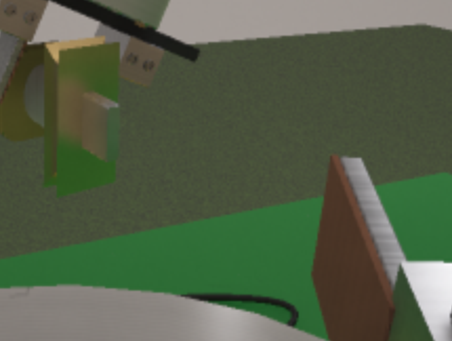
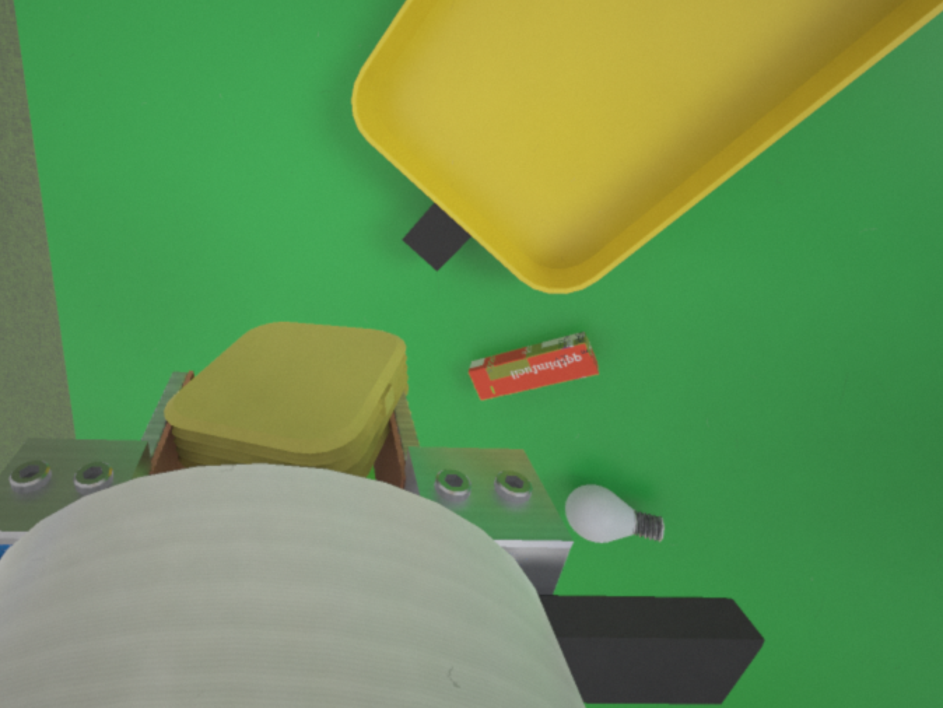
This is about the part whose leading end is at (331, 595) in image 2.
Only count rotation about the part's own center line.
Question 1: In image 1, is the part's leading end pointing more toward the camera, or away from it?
toward

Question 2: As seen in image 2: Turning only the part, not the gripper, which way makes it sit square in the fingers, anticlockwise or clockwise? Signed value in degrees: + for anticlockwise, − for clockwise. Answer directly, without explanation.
25
